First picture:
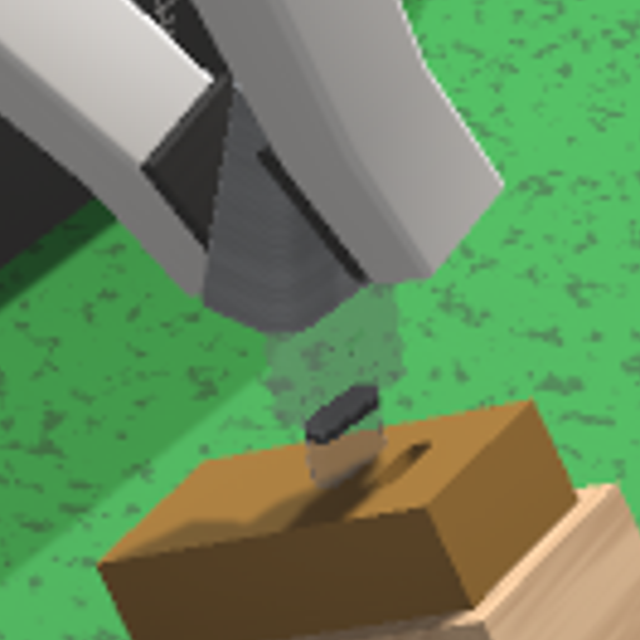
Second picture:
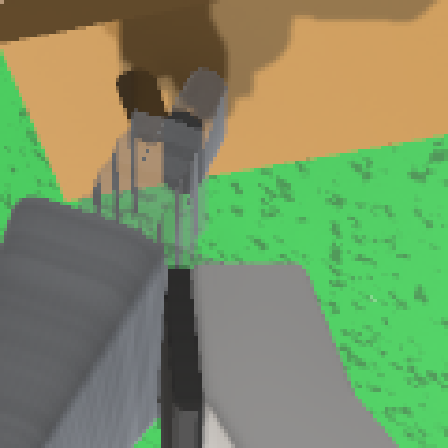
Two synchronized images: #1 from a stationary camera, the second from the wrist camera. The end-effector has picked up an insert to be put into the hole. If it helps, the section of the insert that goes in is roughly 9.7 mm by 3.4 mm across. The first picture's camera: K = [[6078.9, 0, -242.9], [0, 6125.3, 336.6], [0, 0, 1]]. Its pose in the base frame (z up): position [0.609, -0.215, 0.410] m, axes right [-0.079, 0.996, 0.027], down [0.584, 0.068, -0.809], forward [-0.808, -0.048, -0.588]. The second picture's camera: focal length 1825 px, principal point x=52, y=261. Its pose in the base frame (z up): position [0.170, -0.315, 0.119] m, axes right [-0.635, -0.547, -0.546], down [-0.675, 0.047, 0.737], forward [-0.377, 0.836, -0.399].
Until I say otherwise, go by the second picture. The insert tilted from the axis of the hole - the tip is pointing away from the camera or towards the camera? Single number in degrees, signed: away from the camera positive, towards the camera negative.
0

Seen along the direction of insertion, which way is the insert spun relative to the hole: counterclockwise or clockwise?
It's spun clockwise.

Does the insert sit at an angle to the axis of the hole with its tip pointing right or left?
Right

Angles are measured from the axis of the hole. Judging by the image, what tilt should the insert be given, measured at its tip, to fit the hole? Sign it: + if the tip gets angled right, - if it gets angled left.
-25°

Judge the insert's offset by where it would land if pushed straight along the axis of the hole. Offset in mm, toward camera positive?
1.3 mm

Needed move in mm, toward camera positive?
-1.3 mm
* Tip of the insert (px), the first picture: x=348, y=463
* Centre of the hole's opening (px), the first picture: x=399, y=465
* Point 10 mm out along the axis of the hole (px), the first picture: x=359, y=380
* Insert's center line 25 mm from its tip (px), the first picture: x=323, y=261
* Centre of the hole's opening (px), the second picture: x=144, y=107
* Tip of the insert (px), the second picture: x=209, y=105
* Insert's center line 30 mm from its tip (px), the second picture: x=69, y=353
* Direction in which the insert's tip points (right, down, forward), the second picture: [0.43, -0.73, 0.54]
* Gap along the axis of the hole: 1.3 mm
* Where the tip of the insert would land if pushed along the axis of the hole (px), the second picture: x=209, y=94
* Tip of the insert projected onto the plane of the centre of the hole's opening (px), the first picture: x=353, y=474
